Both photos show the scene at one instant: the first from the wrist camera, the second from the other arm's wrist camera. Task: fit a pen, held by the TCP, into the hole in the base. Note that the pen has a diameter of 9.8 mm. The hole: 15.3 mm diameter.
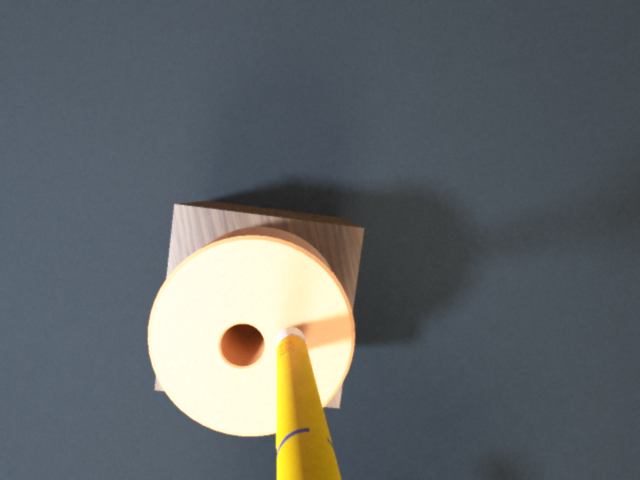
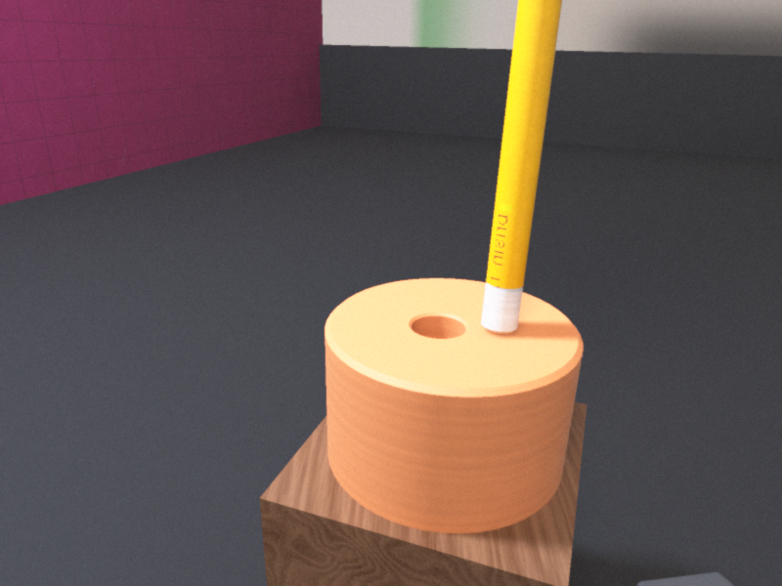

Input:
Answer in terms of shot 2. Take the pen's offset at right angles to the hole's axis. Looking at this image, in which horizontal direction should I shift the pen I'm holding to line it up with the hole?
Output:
To the left.
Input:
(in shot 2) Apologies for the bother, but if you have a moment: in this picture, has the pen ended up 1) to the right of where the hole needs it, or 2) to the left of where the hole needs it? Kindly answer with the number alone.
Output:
1
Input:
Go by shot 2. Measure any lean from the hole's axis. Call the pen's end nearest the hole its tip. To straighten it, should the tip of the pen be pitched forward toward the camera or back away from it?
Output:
The tip should be pitched back away from the camera.
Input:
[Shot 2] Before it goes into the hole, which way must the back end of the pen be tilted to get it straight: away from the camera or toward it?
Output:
The back end must be tilted 4° toward the camera.
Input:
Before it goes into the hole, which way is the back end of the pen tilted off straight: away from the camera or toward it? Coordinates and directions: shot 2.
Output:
The back end is tilted 4° away from the camera.
